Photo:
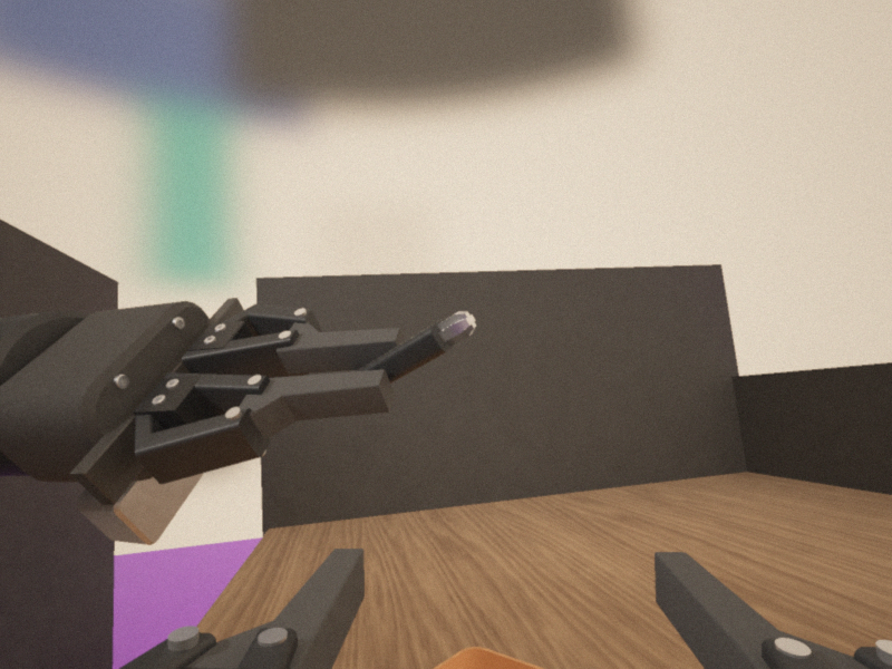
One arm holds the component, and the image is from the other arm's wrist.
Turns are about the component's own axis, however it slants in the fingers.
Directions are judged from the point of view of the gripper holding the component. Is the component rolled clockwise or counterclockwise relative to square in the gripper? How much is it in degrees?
24° counterclockwise
